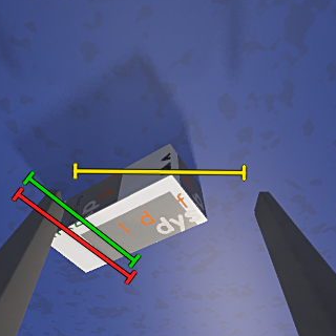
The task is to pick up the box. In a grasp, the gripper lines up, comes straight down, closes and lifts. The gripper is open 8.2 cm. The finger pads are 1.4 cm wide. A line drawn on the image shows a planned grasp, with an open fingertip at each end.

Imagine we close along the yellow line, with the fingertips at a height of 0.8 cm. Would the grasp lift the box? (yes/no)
no
